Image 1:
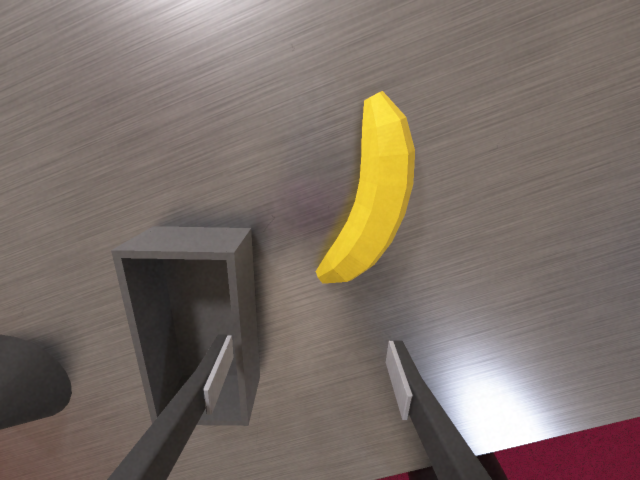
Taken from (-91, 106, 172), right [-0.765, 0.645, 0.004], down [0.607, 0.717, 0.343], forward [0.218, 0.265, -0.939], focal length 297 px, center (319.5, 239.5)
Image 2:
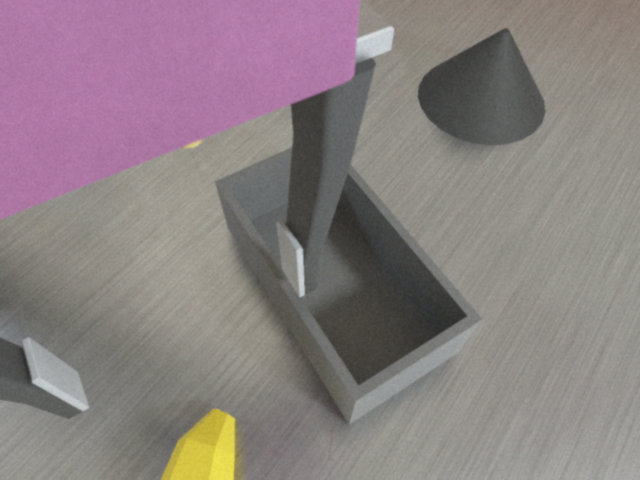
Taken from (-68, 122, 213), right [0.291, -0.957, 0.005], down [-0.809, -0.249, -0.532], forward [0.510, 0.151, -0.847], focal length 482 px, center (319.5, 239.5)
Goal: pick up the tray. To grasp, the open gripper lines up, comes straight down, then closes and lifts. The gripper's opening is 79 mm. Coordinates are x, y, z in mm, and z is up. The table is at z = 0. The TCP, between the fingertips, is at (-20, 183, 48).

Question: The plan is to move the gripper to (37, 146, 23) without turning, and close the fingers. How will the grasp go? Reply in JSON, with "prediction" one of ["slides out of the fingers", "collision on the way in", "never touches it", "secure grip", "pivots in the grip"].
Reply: {"prediction": "secure grip"}

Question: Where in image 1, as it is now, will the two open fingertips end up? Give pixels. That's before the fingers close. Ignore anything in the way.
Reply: (132, 328) and (264, 332)

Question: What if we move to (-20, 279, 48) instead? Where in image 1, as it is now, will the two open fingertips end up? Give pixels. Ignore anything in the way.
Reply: (349, 446) and (480, 449)

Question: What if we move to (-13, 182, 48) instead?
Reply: (222, 352) and (374, 357)

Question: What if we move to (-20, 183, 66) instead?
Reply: (222, 373) and (395, 378)

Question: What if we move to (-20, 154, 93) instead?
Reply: (133, 381) and (364, 388)
